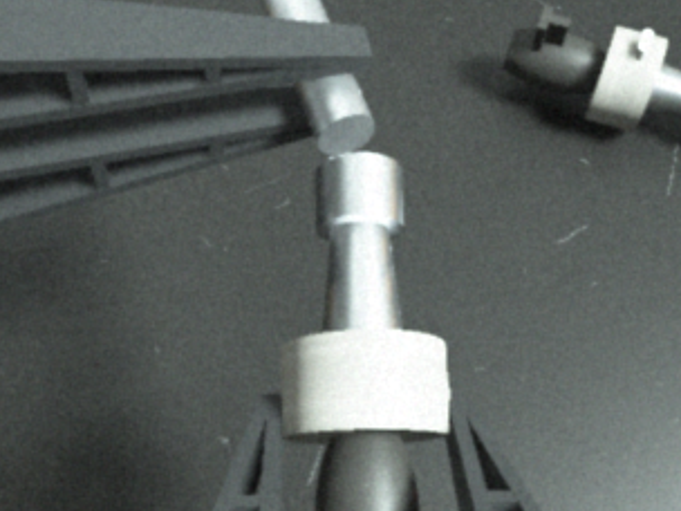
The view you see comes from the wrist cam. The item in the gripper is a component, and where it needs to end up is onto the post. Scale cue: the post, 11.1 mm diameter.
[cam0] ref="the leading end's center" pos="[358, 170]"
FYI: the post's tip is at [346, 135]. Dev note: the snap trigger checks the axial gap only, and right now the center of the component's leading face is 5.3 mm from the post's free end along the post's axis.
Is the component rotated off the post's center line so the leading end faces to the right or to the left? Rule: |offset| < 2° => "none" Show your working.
Leading end at [358, 170]
50 mm back along its center line: [365, 436]
If it were straight, that would be at [459, 408]
The difference has a component of 99.8 px to the left
At about 5.82 px/mm, that's 99.8 / 5.82 = 17.1 mm
Its rear end leans asin(17.1 / 50) = 20° that way, so its leading end points to the right
Answer: Right
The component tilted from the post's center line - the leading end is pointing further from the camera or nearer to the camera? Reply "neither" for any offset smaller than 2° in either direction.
Nearer
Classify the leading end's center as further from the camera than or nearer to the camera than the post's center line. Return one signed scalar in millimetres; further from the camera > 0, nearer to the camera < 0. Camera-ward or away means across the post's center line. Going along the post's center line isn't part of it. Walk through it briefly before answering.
Leading end at [358, 170], post at [346, 135]
Gap along the axis ≈ 5.3 mm
Pushed straight on, it lands at [349, 148]
Its miss has a component of 13.1 px further from the camera
Scale that way ≈ 3.1 px/mm
Offset = 13.1 / 3.1 = 4.2 mm
Answer: 4.2
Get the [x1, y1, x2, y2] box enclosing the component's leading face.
[315, 152, 401, 187]
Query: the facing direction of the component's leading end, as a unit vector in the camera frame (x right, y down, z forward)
[-0.02, -0.98, 0.18]
